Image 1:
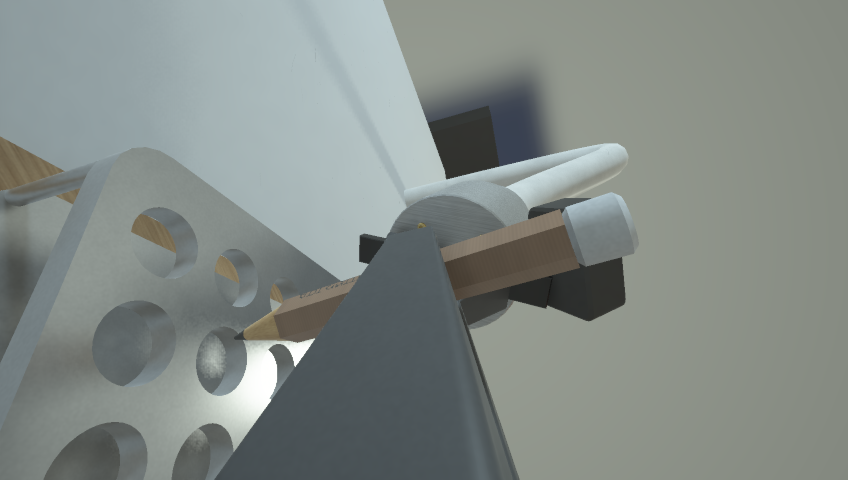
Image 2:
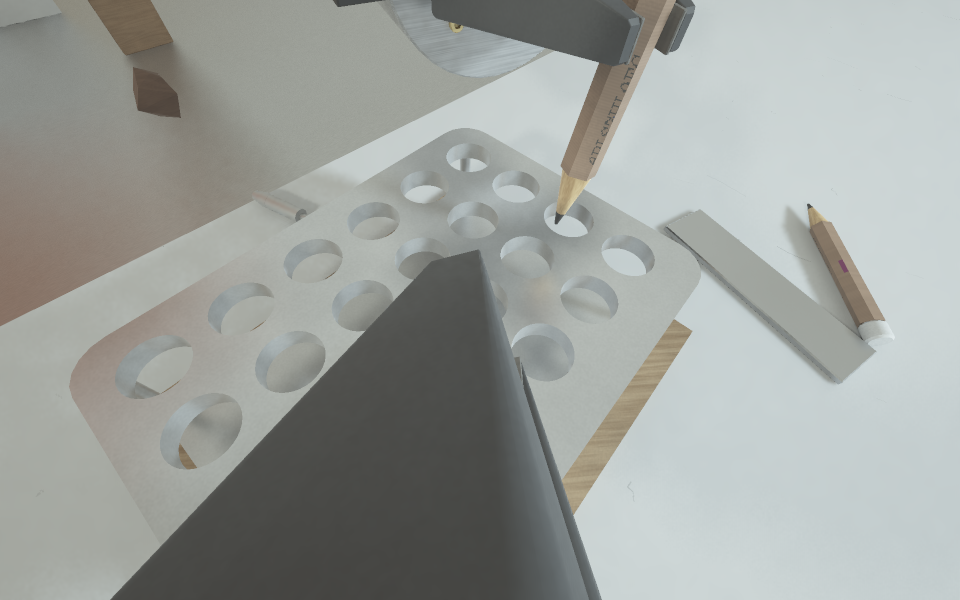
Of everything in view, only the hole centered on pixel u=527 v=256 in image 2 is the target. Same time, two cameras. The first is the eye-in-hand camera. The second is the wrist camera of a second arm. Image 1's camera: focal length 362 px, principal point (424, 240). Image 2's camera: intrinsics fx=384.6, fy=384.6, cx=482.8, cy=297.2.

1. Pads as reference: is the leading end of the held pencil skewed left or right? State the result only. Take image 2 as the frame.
left
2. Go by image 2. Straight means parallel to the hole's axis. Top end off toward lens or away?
away
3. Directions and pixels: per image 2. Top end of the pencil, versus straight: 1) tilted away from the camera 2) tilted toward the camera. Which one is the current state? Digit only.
1
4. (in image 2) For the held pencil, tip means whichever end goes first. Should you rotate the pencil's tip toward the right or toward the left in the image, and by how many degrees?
Toward the right, 6°
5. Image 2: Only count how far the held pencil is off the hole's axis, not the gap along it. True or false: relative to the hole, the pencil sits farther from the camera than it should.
True
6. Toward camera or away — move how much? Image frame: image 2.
7.0 mm toward the camera.
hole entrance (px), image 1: (223, 360)
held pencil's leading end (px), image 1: (235, 337)
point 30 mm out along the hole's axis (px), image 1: (319, 344)
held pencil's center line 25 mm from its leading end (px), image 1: (309, 315)
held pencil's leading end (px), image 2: (555, 223)
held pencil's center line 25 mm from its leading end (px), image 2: (585, 152)
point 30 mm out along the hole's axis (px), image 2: (543, 187)
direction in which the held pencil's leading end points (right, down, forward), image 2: [-0.19, 0.66, 0.73]
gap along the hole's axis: 11.2 mm
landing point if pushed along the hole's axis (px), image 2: (549, 246)
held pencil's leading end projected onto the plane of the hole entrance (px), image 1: (199, 344)
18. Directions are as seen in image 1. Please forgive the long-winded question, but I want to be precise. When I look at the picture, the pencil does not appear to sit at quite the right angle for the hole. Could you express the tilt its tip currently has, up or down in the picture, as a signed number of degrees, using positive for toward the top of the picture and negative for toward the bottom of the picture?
-4°
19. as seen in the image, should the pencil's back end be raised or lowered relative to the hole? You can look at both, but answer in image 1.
it should be lowered.
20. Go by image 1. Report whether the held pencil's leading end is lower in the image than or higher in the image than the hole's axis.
higher
